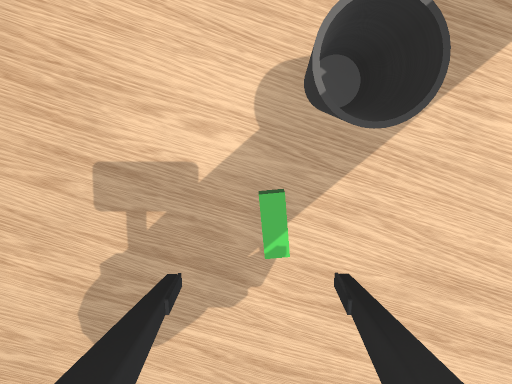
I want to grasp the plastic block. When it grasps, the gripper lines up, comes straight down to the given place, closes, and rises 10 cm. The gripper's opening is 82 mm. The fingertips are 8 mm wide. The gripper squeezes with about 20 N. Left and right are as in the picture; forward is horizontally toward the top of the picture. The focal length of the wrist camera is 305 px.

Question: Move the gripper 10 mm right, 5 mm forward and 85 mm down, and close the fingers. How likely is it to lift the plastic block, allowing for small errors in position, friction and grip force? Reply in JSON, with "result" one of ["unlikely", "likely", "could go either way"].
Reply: {"result": "could go either way"}

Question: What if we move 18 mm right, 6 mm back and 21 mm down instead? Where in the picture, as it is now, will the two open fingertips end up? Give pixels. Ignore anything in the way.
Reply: [219, 270] and [354, 270]

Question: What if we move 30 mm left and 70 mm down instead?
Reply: [164, 233] and [271, 232]
